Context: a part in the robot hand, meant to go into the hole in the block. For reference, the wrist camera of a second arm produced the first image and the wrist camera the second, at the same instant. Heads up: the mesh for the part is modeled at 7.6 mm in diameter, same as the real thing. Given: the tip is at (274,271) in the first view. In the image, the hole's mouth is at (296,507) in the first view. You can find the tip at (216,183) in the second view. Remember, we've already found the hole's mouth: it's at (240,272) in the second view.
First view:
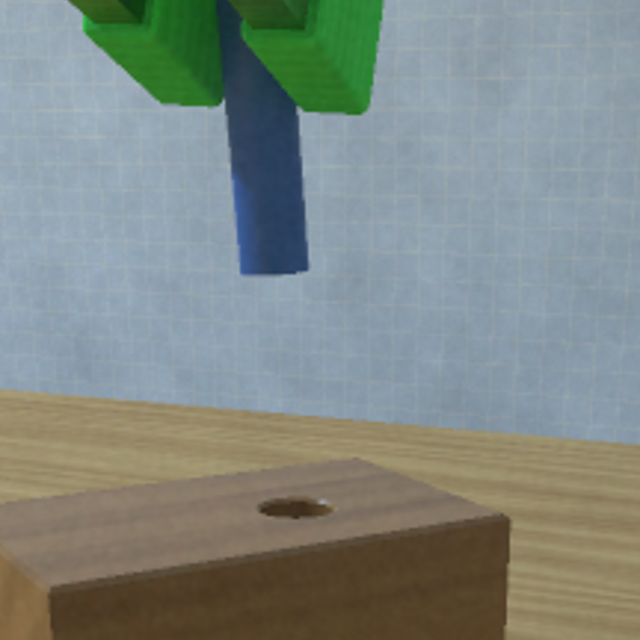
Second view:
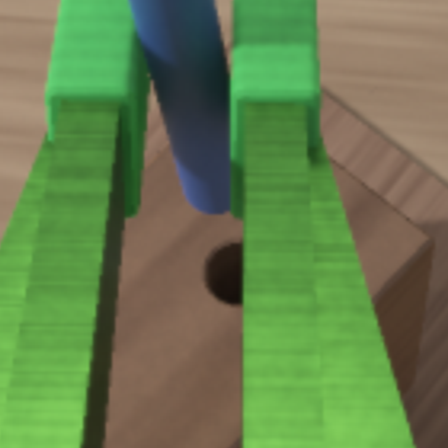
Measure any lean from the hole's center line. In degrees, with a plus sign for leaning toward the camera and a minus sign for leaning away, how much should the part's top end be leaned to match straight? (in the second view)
-2°

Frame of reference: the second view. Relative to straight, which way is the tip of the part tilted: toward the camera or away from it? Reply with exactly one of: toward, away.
away

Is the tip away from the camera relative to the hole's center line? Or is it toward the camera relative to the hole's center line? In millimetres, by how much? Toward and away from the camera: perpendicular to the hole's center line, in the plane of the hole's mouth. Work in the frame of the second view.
1.4 mm toward

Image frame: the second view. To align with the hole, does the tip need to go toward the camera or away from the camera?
Away

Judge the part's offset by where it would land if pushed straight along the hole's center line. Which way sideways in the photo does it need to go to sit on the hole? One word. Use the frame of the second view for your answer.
right

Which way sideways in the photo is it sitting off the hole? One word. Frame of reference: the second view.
left

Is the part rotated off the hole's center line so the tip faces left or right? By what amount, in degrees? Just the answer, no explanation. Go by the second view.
3° right

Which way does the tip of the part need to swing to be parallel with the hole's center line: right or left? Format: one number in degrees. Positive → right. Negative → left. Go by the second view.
-3
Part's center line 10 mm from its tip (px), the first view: (267,174)
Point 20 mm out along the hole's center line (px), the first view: (294,333)
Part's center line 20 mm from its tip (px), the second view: (195,95)
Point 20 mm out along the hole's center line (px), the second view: (233,198)
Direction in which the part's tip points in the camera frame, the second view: [0.10, 0.52, 0.85]
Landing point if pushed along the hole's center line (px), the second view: (228,284)
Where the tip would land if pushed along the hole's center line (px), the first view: (279,509)

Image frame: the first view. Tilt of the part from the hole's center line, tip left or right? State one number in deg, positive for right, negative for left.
4

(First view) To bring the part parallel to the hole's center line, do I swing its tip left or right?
Left
